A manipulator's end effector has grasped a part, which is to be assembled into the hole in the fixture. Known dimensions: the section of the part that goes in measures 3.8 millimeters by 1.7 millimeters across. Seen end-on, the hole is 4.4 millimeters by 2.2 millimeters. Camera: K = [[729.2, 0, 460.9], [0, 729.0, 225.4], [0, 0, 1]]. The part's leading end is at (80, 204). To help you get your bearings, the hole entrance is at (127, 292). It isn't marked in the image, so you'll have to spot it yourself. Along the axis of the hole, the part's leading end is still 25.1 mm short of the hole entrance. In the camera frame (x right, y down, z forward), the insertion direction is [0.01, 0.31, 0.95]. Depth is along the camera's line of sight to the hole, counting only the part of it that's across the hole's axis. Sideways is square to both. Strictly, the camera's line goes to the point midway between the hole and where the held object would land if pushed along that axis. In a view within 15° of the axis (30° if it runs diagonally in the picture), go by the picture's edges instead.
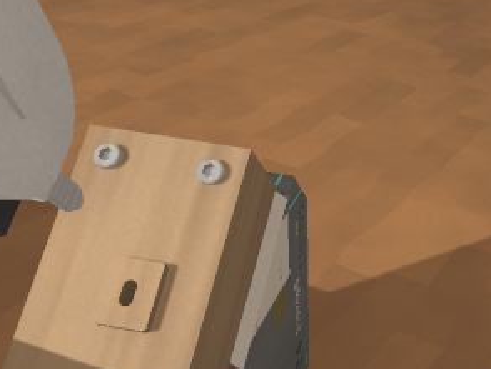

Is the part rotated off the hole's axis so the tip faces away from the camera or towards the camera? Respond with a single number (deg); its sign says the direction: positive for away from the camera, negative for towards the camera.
3

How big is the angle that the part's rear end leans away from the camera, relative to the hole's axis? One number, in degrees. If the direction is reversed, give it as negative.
-3

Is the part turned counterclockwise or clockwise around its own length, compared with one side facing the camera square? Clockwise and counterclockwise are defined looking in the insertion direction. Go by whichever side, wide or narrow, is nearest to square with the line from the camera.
counterclockwise
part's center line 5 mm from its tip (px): (61, 191)
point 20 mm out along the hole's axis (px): (62, 259)
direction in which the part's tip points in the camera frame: [-0.04, 0.30, 0.95]
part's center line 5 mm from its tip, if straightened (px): (59, 190)
